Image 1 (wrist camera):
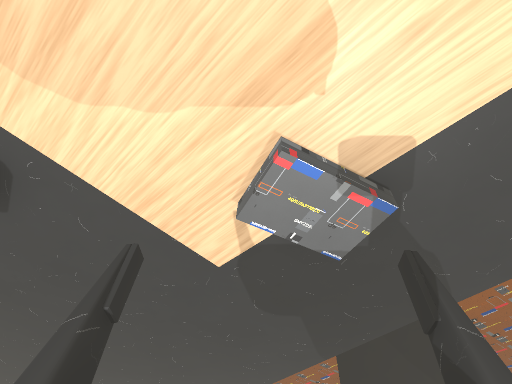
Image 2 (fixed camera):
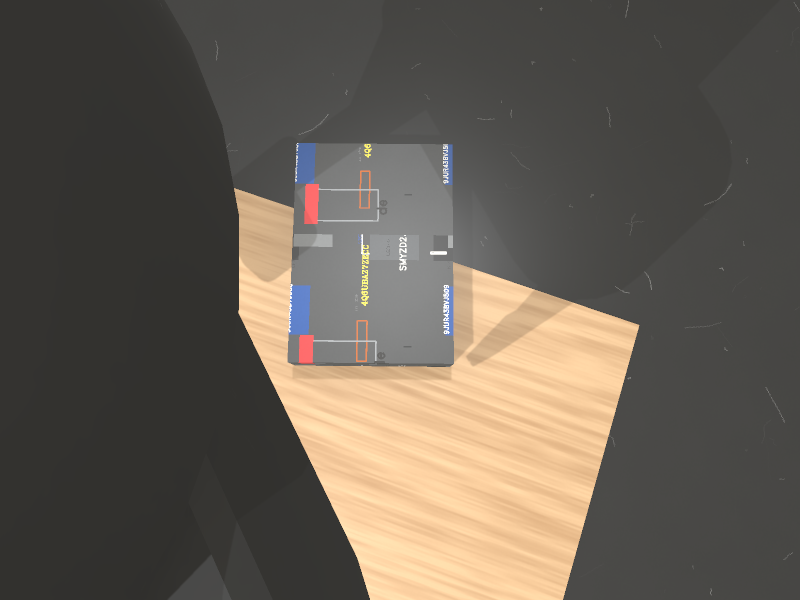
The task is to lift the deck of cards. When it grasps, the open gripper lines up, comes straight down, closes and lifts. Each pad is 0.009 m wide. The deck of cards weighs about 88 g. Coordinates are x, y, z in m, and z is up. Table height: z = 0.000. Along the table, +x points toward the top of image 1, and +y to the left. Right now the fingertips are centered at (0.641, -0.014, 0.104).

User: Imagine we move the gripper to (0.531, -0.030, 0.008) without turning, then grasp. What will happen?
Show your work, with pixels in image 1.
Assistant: Open fingertips: (228, 249) and (342, 251)
Their height above the table: 0.008 m
Way in: clear.
The fingers overlap it by 0.010 m from their tips.
They only catch its edge, so the first finger pushes it aside.
Answer: A finger catches its edge, and pushes it aside.

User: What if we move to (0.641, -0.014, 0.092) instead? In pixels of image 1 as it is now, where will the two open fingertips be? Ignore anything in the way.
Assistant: (152, 226) and (389, 231)

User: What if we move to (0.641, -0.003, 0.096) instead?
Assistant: (120, 233) and (363, 239)

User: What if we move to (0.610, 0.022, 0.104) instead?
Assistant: (76, 294) and (291, 301)

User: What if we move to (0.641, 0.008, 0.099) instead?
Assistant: (90, 237) and (336, 243)

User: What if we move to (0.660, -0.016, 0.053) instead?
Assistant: (172, 139) and (378, 141)

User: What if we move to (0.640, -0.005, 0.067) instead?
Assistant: (149, 191) and (352, 194)

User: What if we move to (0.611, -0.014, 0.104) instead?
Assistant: (158, 297) and (379, 304)

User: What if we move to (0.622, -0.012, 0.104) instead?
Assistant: (147, 280) and (381, 288)
